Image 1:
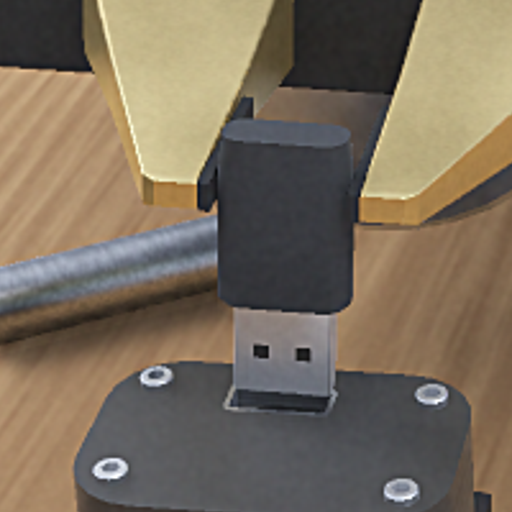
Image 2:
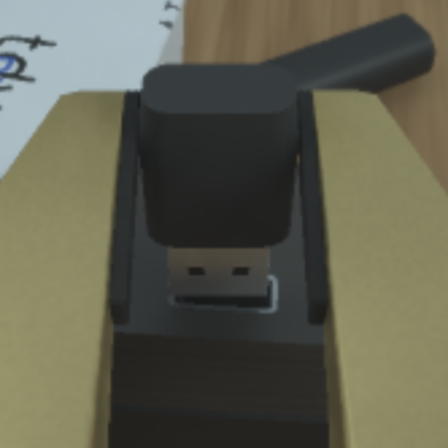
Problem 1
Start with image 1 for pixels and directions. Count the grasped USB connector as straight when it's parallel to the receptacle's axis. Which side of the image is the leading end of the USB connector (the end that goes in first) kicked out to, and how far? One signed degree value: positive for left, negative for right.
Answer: 4°
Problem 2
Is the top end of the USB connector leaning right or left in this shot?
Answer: Right.
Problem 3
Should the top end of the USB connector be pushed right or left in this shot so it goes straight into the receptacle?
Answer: Left.
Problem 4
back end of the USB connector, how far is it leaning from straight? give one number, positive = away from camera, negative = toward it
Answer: +4°
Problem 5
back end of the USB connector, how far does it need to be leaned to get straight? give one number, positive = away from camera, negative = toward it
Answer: -4°
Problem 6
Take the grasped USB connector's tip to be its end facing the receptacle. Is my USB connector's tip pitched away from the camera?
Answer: No.
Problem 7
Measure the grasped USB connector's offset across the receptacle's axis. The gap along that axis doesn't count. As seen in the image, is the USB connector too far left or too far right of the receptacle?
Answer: Too far right
